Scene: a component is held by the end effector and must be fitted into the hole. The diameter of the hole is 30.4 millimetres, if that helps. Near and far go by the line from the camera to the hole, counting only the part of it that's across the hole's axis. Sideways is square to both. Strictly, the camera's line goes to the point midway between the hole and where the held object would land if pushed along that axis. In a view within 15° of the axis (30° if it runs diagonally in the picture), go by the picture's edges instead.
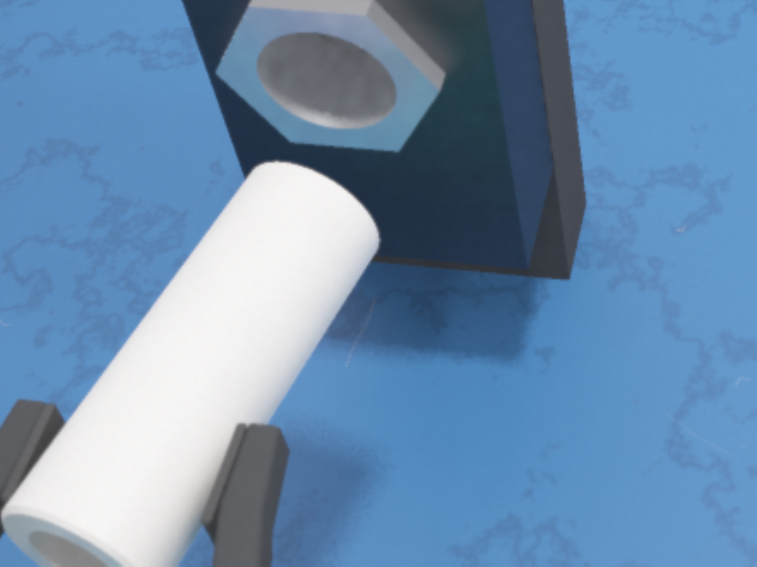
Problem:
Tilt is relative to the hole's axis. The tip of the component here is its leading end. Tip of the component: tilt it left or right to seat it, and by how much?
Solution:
Left by 12°

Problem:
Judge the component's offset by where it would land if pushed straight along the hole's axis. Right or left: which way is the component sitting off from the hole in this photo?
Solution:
right

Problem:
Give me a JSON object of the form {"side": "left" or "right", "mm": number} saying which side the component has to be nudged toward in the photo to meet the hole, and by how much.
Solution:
{"side": "left", "mm": 7.3}

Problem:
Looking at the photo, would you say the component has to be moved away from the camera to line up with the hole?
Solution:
No

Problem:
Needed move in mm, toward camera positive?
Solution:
8.0 mm

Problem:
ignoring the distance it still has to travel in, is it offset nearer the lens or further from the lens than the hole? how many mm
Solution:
further from the lens, 8.0 mm
